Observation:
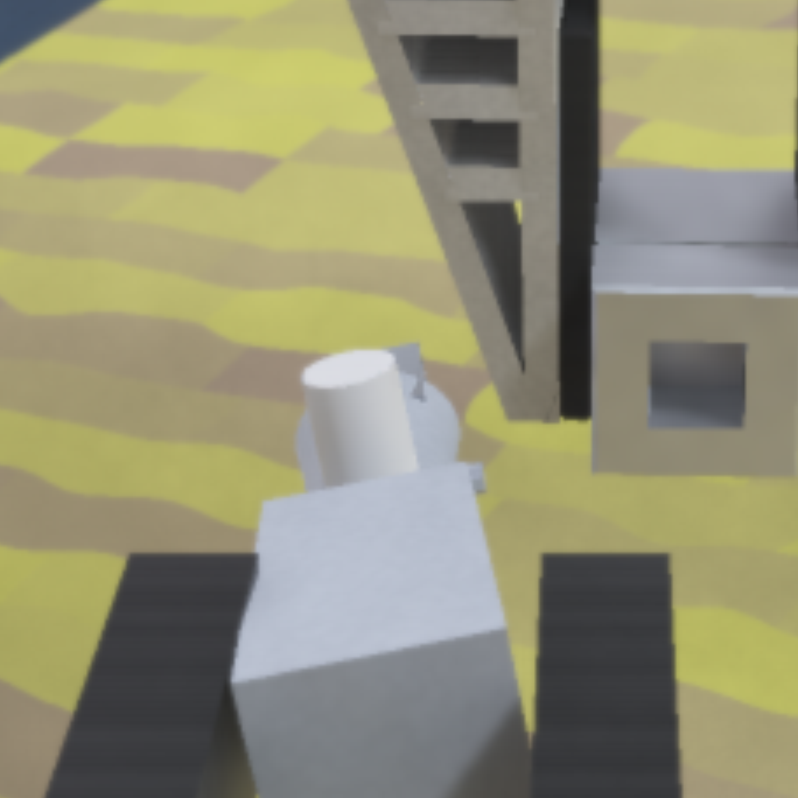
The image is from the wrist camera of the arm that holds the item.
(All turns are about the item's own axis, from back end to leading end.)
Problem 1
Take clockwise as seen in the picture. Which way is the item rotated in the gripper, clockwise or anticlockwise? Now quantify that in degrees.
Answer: Anticlockwise, 9.7 degrees
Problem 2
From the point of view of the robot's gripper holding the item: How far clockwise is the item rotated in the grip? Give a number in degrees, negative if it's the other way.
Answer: -9.7
